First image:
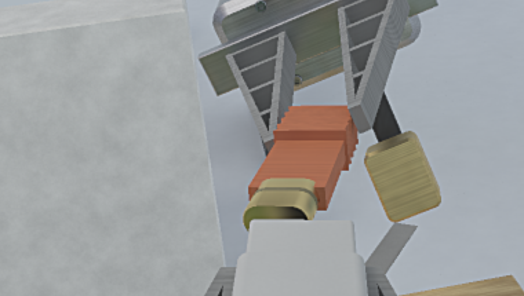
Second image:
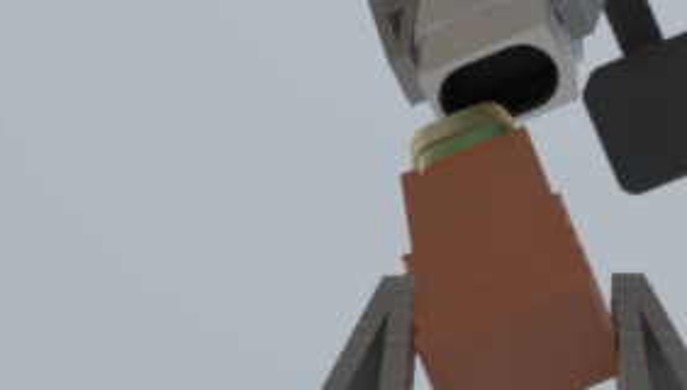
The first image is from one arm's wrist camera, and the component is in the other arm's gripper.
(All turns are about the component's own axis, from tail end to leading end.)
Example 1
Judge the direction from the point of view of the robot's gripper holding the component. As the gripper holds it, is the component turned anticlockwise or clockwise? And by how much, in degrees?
Anticlockwise, 19°
